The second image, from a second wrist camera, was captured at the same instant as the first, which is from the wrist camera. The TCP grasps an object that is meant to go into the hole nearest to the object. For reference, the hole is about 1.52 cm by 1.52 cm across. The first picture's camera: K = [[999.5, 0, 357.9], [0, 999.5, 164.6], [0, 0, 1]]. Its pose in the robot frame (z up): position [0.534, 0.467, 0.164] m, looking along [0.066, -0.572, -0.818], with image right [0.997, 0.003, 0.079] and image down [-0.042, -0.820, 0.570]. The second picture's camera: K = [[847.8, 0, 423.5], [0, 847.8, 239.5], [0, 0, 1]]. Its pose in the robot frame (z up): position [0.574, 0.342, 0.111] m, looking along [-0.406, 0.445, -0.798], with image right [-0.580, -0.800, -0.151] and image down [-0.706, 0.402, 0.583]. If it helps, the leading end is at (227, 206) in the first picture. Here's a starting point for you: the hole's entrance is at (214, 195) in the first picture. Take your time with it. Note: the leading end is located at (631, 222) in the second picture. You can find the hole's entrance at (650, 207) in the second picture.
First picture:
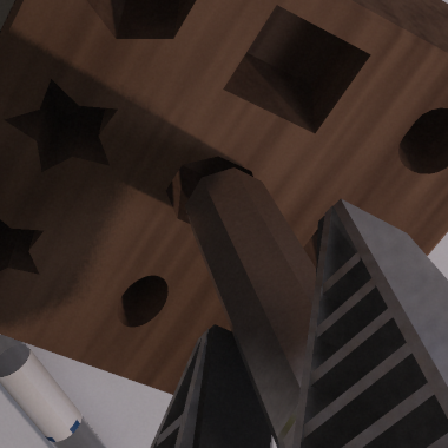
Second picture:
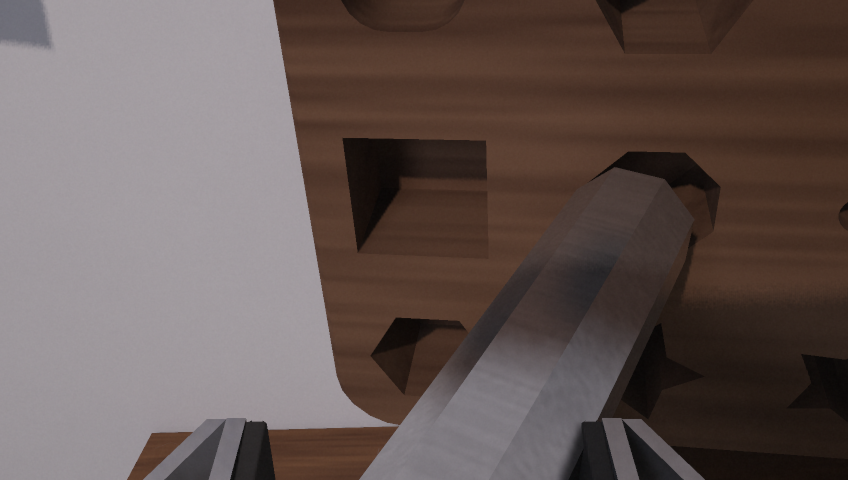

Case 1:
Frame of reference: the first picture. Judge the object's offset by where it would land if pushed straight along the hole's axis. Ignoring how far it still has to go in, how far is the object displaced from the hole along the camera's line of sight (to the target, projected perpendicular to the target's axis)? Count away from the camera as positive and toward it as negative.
-2 mm

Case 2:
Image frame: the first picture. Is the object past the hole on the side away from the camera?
No

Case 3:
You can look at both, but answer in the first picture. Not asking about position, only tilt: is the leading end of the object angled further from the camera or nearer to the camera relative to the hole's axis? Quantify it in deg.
Further, 15°

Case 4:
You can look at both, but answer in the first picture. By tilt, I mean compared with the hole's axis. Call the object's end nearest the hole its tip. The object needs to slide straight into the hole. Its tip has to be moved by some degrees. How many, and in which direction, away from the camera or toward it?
15 degrees, toward the camera.

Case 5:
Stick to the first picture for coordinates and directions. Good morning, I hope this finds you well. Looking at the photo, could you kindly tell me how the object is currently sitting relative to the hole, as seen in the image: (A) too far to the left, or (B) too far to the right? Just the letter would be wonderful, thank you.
B

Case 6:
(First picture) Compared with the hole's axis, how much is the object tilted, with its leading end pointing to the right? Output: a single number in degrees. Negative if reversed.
-12
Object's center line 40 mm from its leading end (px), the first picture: (284, 320)
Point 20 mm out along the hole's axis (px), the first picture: (209, 271)
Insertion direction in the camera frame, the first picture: [-0.08, -0.57, 0.82]
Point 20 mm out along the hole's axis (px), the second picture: (662, 317)
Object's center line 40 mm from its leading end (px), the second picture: (488, 461)
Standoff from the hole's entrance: 5 mm
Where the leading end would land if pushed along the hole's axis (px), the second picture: (629, 197)
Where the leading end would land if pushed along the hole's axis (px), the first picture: (228, 188)
